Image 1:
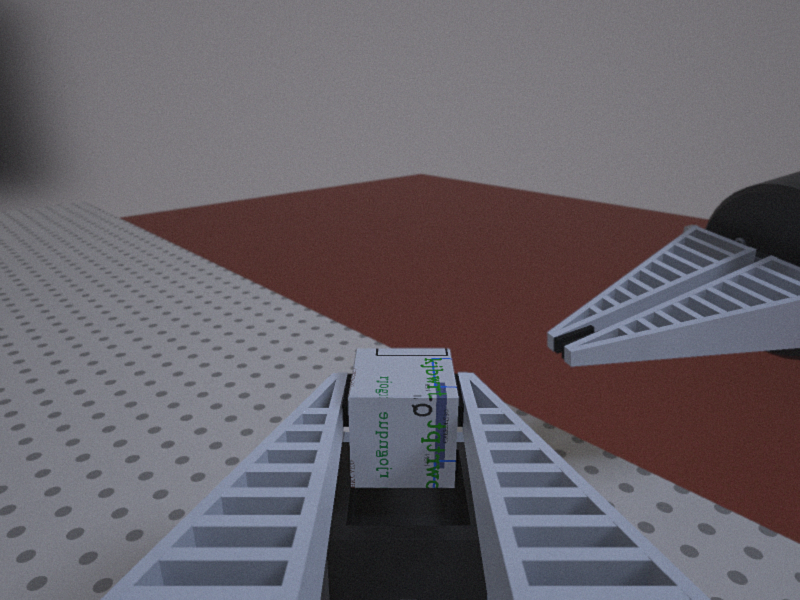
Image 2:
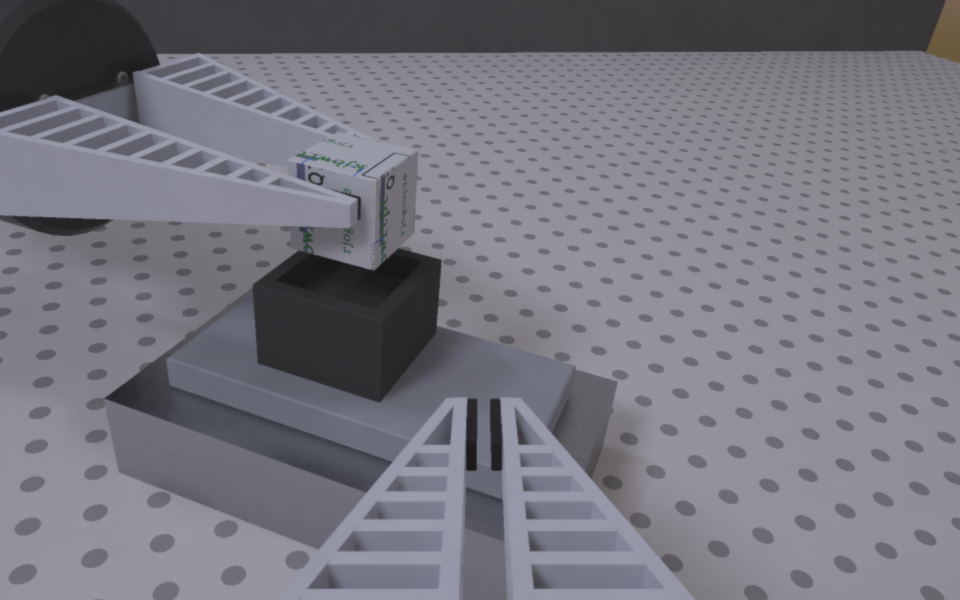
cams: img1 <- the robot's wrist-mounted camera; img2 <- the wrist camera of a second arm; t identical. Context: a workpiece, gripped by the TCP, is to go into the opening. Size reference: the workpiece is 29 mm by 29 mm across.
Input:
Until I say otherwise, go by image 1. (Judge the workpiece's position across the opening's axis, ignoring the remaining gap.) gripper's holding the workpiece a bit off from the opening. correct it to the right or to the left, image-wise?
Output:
to the right
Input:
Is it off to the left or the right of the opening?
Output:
left
